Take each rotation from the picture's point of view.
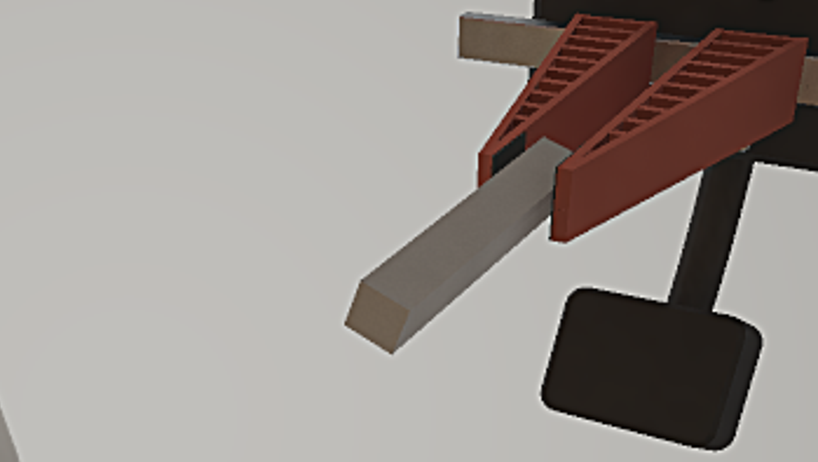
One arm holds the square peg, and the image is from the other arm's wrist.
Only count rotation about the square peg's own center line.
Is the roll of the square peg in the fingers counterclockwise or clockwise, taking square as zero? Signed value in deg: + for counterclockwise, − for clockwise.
-19.1
